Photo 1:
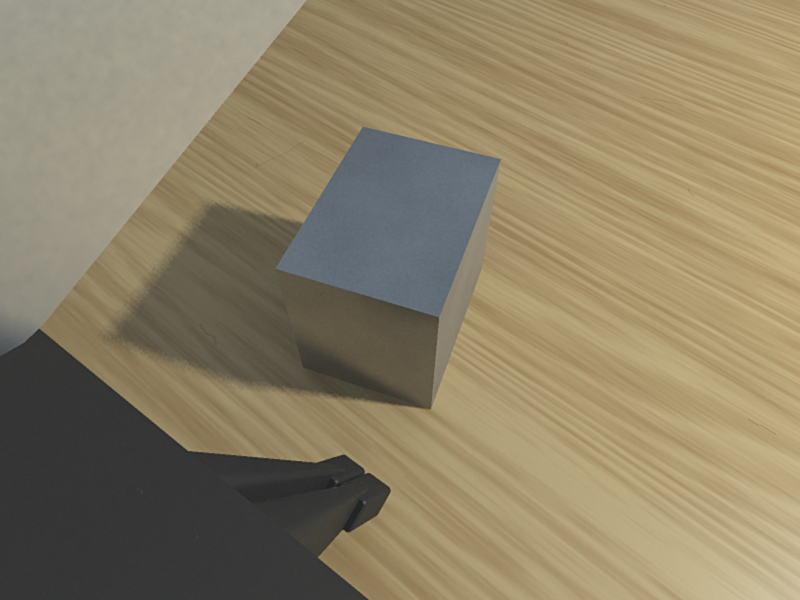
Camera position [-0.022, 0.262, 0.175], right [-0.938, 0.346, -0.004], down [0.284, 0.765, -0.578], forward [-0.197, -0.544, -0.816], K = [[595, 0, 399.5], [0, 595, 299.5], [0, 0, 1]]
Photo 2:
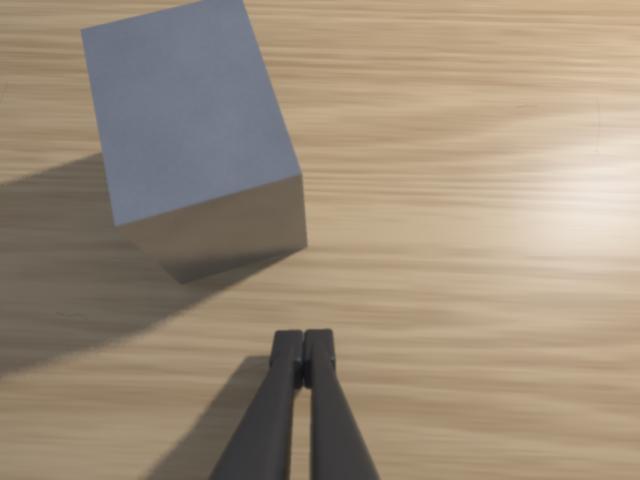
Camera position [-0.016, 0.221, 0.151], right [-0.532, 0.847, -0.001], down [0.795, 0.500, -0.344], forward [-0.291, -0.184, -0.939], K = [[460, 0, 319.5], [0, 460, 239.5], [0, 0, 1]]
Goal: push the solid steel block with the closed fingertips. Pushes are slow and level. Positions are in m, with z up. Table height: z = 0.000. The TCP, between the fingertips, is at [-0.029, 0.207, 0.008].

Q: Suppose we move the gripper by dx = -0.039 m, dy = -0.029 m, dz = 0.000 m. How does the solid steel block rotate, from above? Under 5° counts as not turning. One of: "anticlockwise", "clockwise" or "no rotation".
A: anticlockwise

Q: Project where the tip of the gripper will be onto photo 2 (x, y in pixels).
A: [293, 198]

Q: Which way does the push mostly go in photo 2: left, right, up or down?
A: up

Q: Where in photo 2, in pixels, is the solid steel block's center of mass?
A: [207, 151]

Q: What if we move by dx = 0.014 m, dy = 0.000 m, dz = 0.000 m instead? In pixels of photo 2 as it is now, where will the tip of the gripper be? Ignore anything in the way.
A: [278, 384]
